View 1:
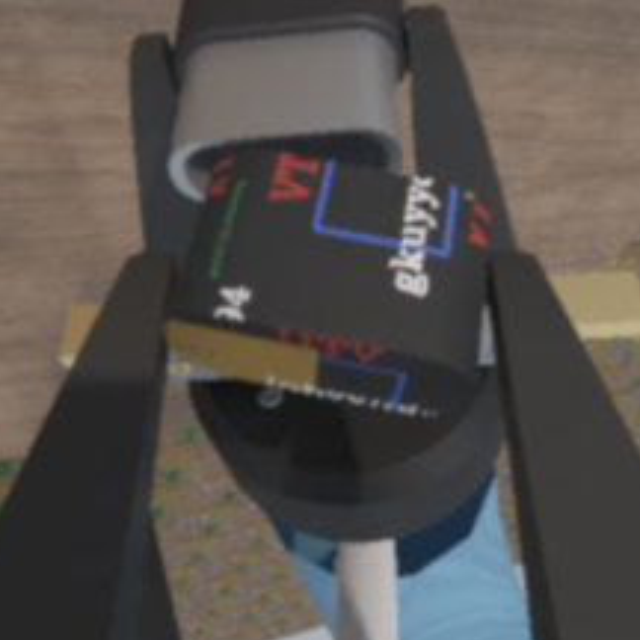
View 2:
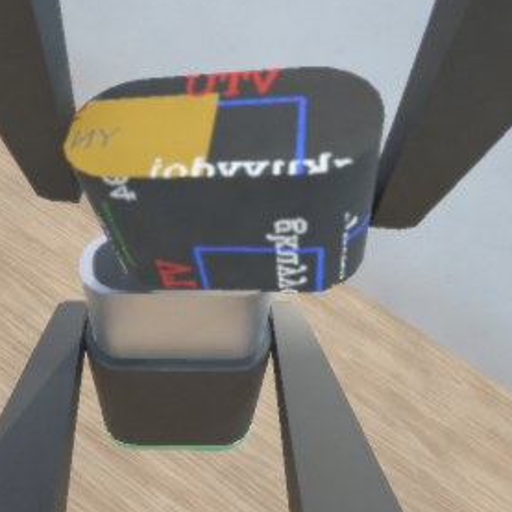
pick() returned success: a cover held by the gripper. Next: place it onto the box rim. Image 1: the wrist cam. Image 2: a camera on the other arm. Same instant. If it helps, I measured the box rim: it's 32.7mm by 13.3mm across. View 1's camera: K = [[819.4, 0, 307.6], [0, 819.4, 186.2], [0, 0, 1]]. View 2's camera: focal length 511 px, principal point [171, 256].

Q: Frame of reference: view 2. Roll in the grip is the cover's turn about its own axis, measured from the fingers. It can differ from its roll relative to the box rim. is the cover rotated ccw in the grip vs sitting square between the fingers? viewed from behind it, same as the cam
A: no
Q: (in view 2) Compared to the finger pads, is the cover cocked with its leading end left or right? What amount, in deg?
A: right, 11°
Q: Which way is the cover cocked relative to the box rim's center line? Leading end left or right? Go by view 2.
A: right
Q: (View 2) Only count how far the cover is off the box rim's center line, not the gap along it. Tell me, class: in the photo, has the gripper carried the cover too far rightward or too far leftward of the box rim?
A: It has carried it too far rightward.
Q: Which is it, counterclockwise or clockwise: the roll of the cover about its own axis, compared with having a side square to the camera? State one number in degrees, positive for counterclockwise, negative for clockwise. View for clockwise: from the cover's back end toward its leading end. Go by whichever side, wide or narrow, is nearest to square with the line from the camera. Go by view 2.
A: -14
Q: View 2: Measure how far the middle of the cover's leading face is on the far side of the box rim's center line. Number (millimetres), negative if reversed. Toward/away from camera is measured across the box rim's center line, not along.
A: -0.4
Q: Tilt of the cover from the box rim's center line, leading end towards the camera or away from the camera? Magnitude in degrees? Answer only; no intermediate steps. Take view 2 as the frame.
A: away, 5°
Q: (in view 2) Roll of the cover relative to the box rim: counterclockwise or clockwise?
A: clockwise
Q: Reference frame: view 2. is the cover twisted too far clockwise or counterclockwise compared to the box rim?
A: clockwise
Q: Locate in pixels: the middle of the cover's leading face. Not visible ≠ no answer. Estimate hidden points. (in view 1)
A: [349, 203]
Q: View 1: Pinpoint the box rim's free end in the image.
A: [285, 167]
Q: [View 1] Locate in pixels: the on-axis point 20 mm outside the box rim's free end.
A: [281, 290]
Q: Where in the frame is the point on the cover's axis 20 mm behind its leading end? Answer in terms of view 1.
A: [321, 340]
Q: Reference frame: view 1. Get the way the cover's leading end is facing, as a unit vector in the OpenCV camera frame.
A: [0.20, -0.81, 0.55]
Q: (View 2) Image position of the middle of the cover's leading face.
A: [234, 240]
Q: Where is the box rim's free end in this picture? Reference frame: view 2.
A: [178, 262]
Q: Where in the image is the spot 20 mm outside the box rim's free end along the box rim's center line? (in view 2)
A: [179, 166]
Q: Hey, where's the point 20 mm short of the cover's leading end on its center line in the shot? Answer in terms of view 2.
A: [217, 141]
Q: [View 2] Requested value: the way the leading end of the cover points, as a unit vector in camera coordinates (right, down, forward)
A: [0.21, 0.59, 0.78]
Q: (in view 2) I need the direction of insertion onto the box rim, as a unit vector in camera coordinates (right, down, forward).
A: [0.01, 0.65, 0.76]
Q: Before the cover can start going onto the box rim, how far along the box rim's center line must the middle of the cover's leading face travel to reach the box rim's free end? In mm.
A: 6.4 mm
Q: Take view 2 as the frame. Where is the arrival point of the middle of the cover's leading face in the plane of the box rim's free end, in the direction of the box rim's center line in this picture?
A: [231, 267]
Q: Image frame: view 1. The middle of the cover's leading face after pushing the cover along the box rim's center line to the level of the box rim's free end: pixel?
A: [348, 167]
